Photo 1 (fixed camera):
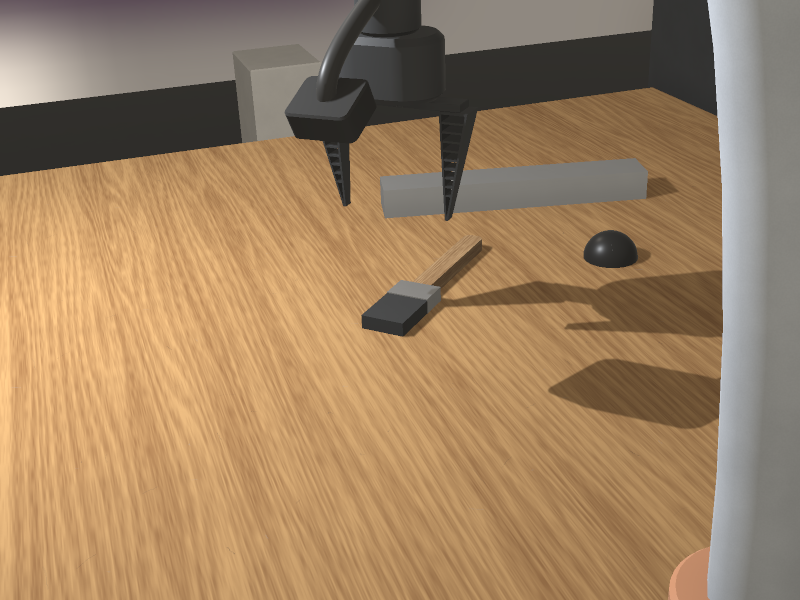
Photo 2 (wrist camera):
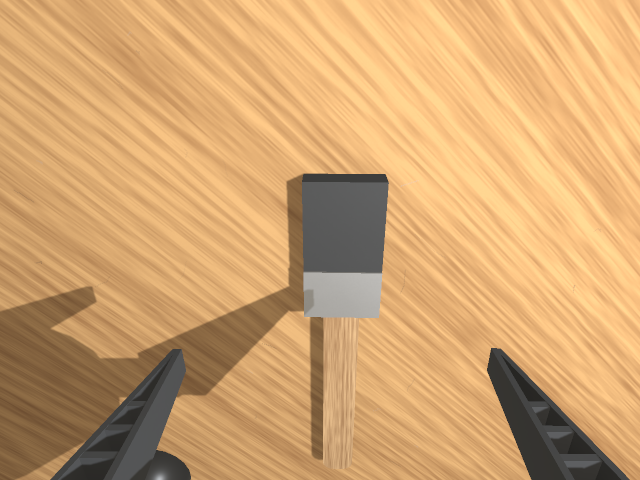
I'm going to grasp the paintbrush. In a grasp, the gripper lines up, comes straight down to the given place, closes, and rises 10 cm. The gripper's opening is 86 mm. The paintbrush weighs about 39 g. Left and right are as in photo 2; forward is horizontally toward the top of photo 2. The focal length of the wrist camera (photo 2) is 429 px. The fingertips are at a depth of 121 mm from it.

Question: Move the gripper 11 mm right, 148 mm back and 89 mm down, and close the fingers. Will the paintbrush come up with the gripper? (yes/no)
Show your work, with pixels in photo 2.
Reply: Open fingertips: (278, 446) and (417, 446)
Their height above the table: 8 mm
Way in: clear.
The fingers overlap it by 4 mm from their tips.
Width at the pads: 17 mm
Once gripped, the pads press on it head-on.
Weight: about 39 g
Center of mass: (340, 320), 95 mm horizontally from the middle of where it's gripped
The pads can hold that.
Answer: yes
